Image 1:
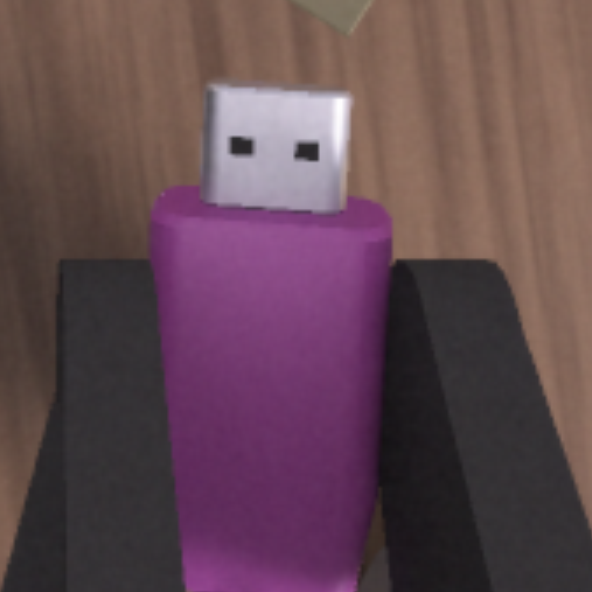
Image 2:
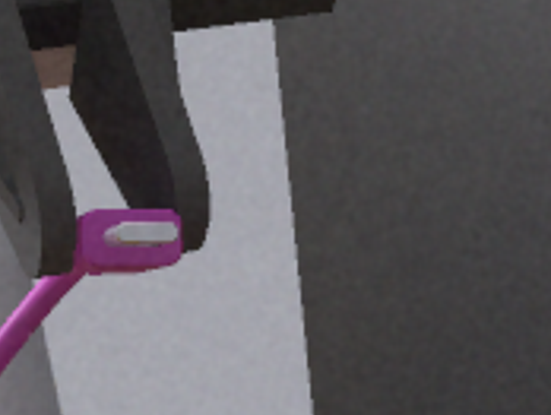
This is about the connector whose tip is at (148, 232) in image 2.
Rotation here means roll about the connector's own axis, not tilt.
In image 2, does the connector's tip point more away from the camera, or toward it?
toward
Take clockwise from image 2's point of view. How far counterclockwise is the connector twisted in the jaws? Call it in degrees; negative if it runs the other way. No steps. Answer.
-8.9
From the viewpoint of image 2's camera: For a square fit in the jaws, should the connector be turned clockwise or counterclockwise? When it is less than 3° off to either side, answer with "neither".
counterclockwise
